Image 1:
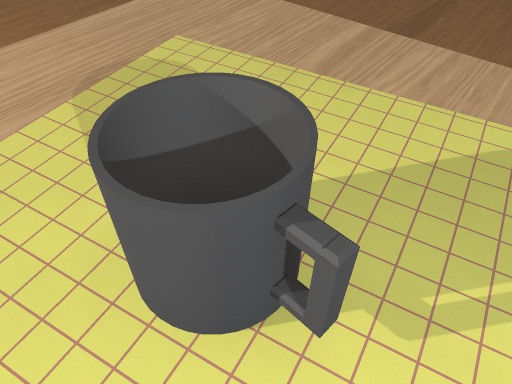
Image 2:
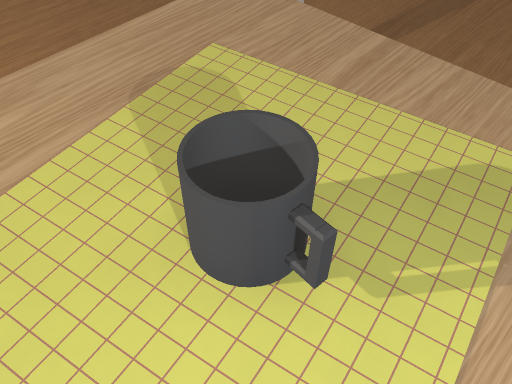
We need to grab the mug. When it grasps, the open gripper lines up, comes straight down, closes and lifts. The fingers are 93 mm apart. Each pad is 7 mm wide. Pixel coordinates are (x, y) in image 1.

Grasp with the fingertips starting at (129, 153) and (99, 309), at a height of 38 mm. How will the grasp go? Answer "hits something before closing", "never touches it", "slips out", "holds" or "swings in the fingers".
slips out
